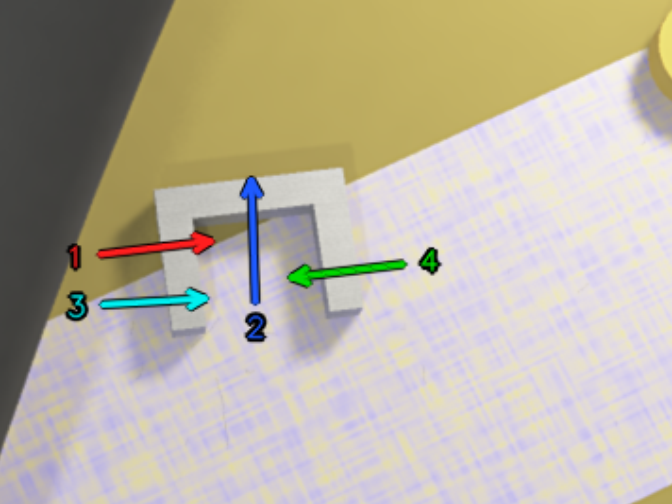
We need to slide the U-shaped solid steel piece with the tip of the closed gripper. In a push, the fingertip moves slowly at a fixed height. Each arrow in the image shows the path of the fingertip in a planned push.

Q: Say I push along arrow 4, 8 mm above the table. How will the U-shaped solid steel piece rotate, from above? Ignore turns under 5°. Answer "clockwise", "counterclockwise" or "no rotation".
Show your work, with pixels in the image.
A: The push goes from (402, 264) to (292, 277).
In the image, it goes mostly left.
The center of mass is at (254, 237).
The push's line passes below the center of mass.
Pushing left, below the center of mass, turns it clockwise.
Answer: clockwise
